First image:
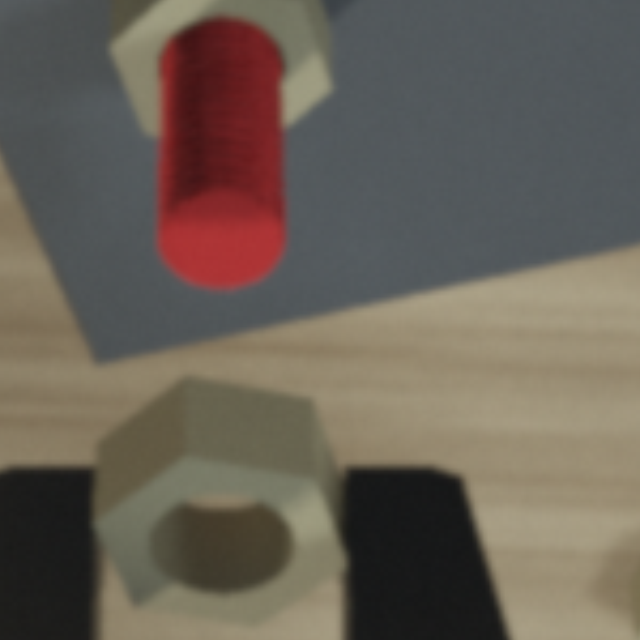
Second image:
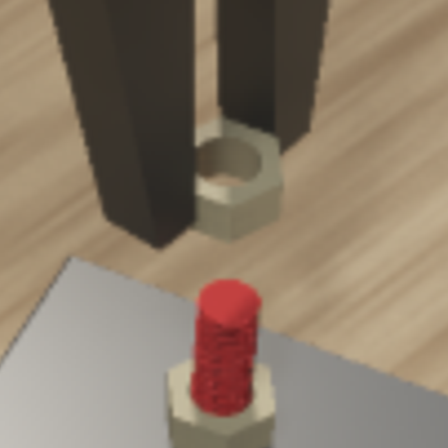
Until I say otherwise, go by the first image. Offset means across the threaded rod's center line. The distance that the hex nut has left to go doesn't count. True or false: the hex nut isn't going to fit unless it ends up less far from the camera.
True
